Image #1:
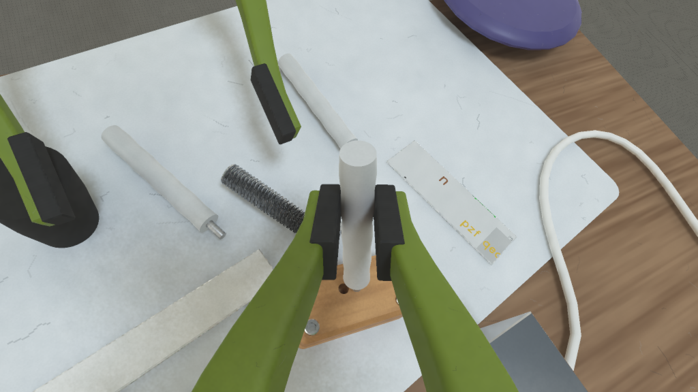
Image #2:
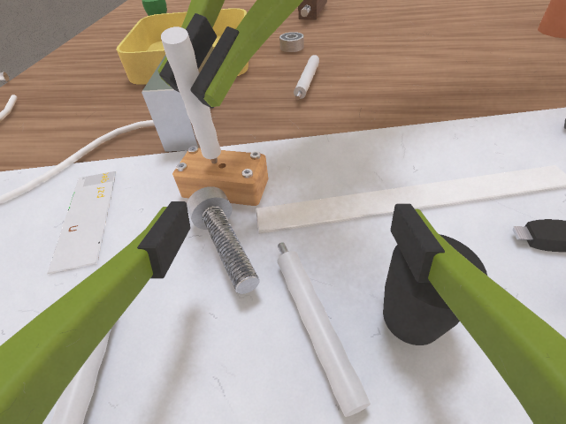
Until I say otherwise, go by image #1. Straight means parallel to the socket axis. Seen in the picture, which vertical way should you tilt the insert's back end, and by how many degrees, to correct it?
Down, 12°

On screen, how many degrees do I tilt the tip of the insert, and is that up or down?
12°, up

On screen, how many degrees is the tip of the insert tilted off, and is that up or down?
12°, down

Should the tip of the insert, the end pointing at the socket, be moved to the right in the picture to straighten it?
No

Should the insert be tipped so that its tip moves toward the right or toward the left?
Its tip should move toward the left.

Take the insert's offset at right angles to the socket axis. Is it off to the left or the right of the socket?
right
